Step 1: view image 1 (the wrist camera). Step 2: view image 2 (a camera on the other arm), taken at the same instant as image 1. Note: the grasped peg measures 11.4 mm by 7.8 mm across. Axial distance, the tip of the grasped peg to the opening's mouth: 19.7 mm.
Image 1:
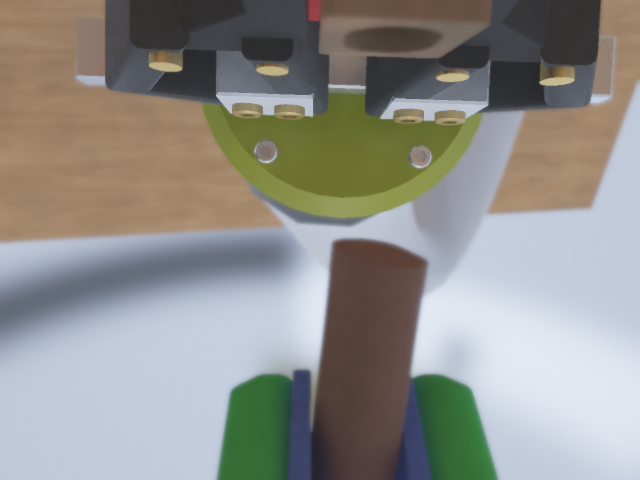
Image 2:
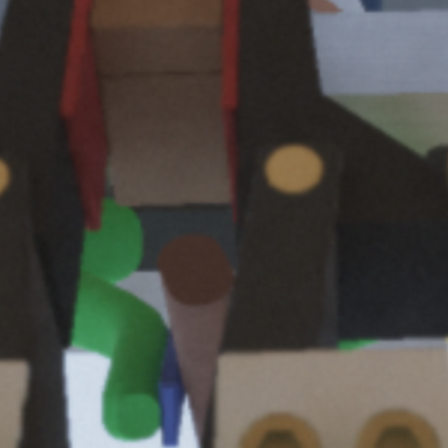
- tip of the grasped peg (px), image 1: (378, 251)
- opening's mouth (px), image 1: (390, 41)
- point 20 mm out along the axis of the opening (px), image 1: (378, 253)
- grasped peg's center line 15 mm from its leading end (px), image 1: (360, 388)
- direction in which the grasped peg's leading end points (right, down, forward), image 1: [0.10, -0.97, -0.22]
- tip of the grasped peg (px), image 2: (195, 269)
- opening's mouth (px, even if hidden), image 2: (180, 147)
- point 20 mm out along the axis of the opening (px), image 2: (194, 272)
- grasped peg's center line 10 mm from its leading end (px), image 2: (206, 327)
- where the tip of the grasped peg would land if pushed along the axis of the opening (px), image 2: (181, 145)
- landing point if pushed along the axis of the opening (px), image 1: (390, 40)
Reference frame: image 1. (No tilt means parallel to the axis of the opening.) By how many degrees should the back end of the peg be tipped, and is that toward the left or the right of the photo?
4°, toward the right.
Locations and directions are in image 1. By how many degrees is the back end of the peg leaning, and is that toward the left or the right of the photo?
4°, toward the left.
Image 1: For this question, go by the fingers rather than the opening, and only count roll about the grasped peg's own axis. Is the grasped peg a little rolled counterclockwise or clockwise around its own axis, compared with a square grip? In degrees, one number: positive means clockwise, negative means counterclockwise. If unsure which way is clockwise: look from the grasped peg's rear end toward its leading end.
22
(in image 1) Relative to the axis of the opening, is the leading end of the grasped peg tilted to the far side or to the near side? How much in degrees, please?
1 degree to the near side
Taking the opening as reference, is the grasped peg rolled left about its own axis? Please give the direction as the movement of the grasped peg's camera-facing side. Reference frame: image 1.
no
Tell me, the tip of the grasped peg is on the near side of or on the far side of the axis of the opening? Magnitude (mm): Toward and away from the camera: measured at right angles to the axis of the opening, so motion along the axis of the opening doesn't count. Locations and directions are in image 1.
0.3 mm to the near side
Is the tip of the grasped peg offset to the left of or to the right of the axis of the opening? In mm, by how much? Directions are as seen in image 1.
0.0 mm
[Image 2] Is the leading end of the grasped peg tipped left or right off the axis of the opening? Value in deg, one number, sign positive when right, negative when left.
-4
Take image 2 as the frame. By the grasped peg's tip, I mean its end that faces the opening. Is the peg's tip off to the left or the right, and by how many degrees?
The left, 4°
